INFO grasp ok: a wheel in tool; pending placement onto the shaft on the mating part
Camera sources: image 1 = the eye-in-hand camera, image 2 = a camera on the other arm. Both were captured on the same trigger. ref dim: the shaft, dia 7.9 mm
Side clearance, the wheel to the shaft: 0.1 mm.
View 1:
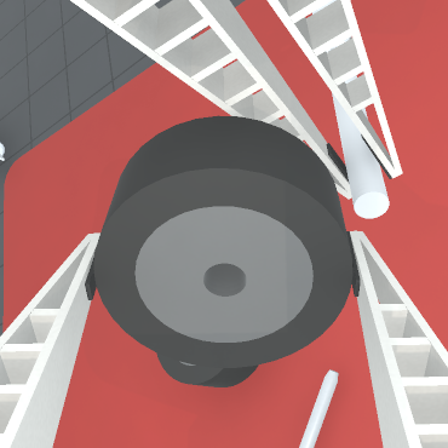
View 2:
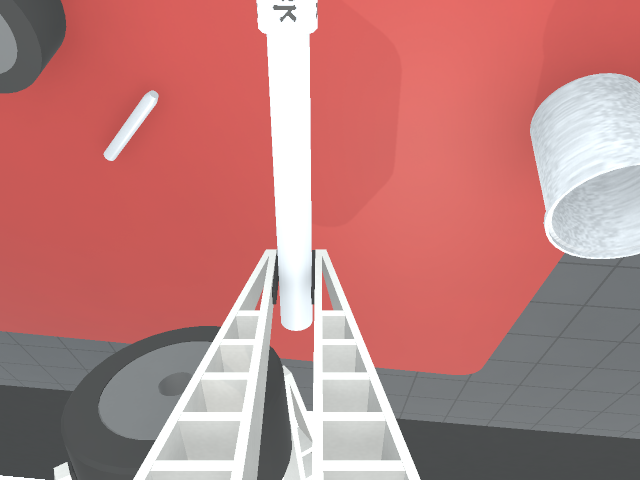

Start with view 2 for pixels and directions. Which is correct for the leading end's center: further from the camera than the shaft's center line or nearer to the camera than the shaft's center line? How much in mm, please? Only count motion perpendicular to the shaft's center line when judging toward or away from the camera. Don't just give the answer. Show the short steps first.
View 2: leading end at (176, 383), shaft at (296, 320)
View 1: leading end at (228, 217), shaft at (371, 205)
Let g be the gap along the axis, d the offset away from view 2's camera, and s the offset to the right in view 2
s ≈ -29.7 mm
In view 2 it looks 13.1 mm out along the axis: 0.77 g - 0.63 d - 0.09 s = 13.1
In view 1 it looks -4.3 mm out along the axis: 0.67 g + 0.74 d - 0.06 s = -4.3
Solving: g = 3.9 mm, d = -11.8 mm
So: Nearer, 11.8 mm
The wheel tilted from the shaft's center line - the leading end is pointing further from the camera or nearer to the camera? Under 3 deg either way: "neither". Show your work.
Leading end at (176, 383)
10 mm back along its center line: (184, 417)
If it were straight, that would be at (182, 414)
The difference has a component of 4.4 px nearer to the camera
At about 3.36 px/mm, that's 4.4 / 3.36 = 1.3 mm
Its rear end leans asin(1.3 / 10) = 7° that way, so its leading end points further from the camera
So: Further
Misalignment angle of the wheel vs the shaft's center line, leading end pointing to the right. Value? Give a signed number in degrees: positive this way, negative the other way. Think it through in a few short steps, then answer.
Leading end at (176, 383)
10 mm back along its center line: (184, 417)
If it were straight, that would be at (182, 414)
The difference has a component of 2.1 px to the right
At about 4.42 px/mm, that's 2.1 / 4.42 = 0.5 mm
Its rear end leans asin(0.5 / 10) = 3° that way, so its leading end points to the left
So: -3
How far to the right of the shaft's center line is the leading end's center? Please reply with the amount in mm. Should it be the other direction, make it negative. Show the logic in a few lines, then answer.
Leading end at (176, 383), shaft at (296, 320)
Gap along the axis ≈ 3.8 mm
Pushed straight on, it lands at (173, 371)
Its miss has a component of 127.0 px to the left
Scale that way ≈ 4.28 px/mm
Offset = 127.0 / 4.28 = 29.7 mm
So: -29.7
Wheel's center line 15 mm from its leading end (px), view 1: (226, 260)
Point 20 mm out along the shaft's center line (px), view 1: (386, 271)
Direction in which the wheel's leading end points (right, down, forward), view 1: [-0.04, -0.58, 0.81]
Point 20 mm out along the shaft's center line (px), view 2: (298, 377)
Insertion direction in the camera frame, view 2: [0.00, -0.86, -0.51]
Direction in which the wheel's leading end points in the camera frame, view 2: [-0.07, -0.91, -0.40]
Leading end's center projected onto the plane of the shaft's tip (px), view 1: (228, 205)
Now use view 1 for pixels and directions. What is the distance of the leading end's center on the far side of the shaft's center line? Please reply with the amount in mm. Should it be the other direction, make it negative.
-4.0
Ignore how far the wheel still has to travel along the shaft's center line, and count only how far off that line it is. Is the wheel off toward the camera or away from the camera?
toward the camera
